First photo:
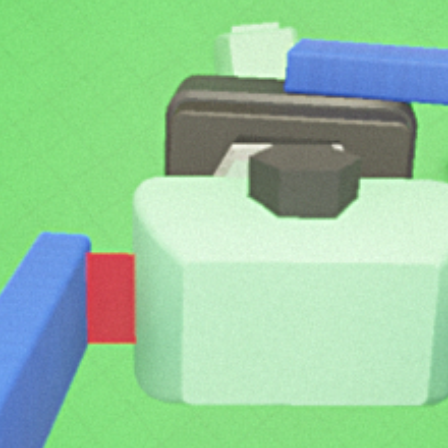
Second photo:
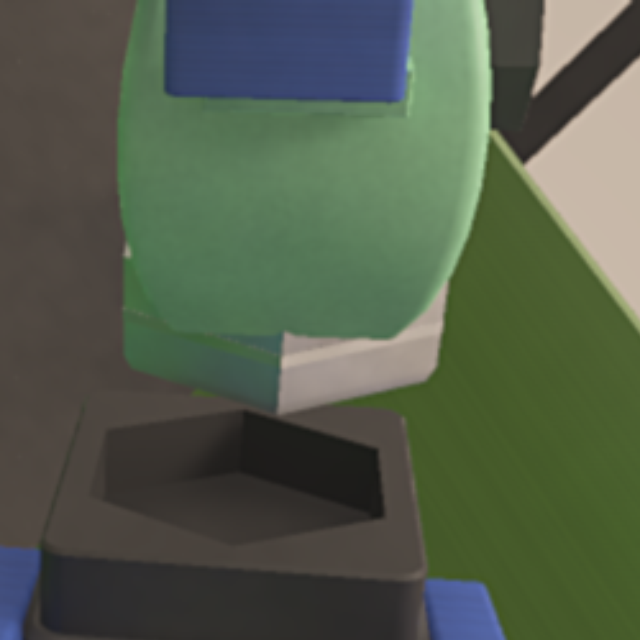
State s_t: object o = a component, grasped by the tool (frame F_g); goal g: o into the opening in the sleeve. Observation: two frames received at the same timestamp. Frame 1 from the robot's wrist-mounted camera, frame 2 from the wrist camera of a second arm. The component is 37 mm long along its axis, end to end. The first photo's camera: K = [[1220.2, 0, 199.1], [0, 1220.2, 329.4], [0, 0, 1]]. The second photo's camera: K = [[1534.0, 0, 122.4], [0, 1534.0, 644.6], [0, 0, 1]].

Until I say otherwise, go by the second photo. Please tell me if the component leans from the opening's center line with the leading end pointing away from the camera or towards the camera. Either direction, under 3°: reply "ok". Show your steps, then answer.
Leading end at (277, 337)
10 mm back along its center line: (285, 222)
If it were straight, that would be at (288, 218)
The difference has a component of 3.6 px towards the camera
At about 3.43 px/mm, that's 3.6 / 3.43 = 1.0 mm
Its rear end leans asin(1.0 / 10) = 6° that way, so its leading end points away from the camera
=> Away

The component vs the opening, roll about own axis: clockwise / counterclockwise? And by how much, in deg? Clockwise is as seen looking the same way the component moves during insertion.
1° counterclockwise

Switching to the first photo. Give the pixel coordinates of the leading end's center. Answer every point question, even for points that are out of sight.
(282, 231)

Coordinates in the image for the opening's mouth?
(283, 221)

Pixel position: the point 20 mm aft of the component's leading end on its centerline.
(294, 281)

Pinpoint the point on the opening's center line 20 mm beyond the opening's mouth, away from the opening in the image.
(279, 264)

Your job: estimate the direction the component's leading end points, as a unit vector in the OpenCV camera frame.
[-0.01, -0.38, 0.92]

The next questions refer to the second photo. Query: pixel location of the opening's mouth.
(238, 471)

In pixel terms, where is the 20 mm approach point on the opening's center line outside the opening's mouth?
(256, 247)

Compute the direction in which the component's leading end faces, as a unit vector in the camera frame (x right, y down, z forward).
[-0.01, 0.80, 0.60]

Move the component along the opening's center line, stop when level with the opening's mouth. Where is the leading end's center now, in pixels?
(265, 473)

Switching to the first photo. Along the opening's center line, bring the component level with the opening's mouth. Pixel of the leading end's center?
(284, 206)

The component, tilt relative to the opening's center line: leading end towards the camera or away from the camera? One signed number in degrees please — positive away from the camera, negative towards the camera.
-1
